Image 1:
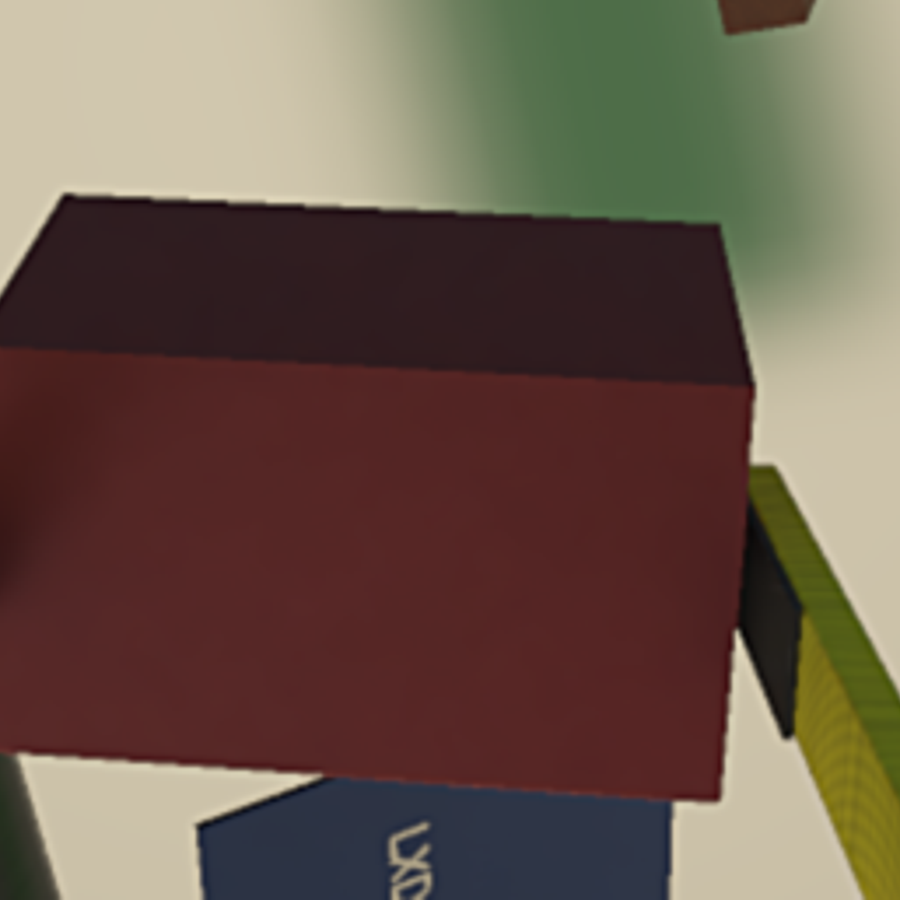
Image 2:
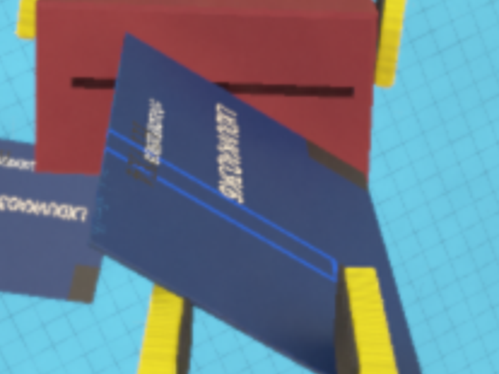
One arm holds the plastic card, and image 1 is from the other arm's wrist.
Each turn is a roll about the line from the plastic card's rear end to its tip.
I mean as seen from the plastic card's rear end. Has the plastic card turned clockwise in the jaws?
Yes
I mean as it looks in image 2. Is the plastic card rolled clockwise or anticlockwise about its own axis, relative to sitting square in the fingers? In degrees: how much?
Clockwise, 31 deg
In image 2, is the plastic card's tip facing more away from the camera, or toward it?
Away
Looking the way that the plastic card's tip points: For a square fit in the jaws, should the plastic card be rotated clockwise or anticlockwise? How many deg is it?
Anticlockwise, 31 deg
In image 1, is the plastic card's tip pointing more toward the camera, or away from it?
Toward
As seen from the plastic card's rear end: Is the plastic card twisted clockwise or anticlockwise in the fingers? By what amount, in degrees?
Clockwise, 31 deg
